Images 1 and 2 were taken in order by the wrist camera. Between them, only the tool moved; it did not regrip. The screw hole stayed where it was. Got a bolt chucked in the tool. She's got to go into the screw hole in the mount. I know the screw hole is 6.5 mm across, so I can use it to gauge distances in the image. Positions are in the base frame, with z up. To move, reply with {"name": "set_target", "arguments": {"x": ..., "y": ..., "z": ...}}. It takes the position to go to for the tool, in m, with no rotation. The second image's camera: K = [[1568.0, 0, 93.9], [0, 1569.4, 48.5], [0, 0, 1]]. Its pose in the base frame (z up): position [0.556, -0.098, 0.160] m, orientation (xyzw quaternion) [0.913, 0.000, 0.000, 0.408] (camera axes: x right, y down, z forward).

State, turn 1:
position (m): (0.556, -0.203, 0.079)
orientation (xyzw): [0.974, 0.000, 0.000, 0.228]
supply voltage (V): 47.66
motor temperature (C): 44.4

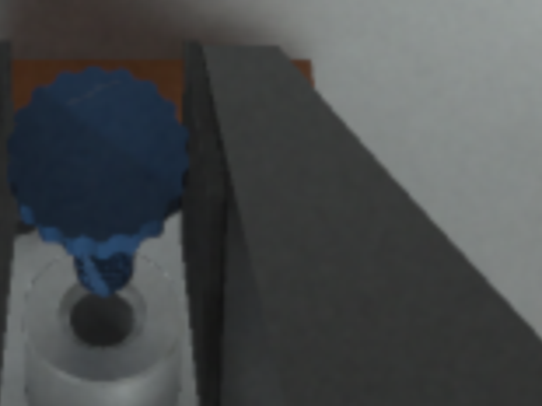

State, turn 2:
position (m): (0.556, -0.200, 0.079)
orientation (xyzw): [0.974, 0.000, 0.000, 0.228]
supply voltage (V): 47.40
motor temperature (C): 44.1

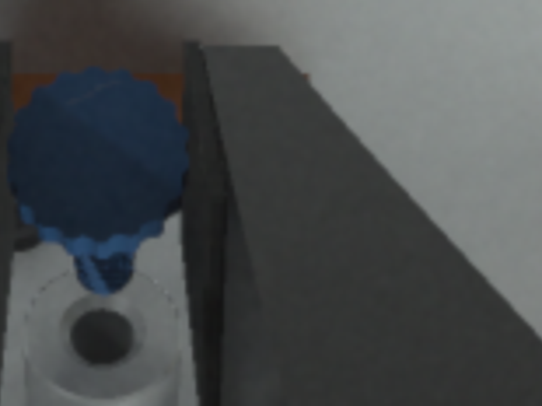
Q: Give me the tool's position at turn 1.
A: (0.556, -0.203, 0.079)
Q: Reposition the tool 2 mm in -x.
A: {"name": "set_target", "arguments": {"x": 0.554, "y": -0.200, "z": 0.079}}
